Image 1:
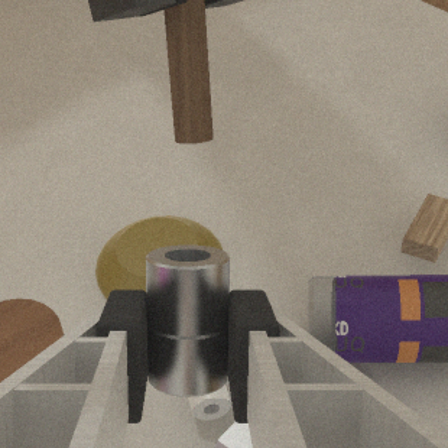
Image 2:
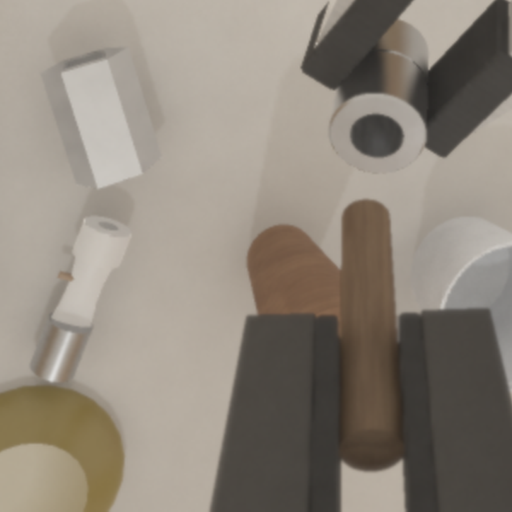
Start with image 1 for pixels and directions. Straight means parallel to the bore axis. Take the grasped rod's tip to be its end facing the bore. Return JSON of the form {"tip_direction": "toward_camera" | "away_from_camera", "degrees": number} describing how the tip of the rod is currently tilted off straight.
{"tip_direction": "away_from_camera", "degrees": 4}
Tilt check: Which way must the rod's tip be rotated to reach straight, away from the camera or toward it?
The tip must be rotated 4° toward the camera.
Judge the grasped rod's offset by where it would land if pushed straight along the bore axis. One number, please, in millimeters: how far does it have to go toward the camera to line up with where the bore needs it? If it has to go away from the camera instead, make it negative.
-1.5 mm
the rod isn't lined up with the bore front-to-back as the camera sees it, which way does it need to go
back, away from the camera
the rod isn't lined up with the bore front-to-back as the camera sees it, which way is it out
forward, toward the camera
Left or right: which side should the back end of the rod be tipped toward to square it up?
Right
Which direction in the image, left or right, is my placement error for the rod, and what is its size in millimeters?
Right, 1.0 mm
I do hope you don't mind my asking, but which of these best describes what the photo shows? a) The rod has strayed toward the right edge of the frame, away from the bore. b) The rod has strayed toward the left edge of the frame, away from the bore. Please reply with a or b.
a
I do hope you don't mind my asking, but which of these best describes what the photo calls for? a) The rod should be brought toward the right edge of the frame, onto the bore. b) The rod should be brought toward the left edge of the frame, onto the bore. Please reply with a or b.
b
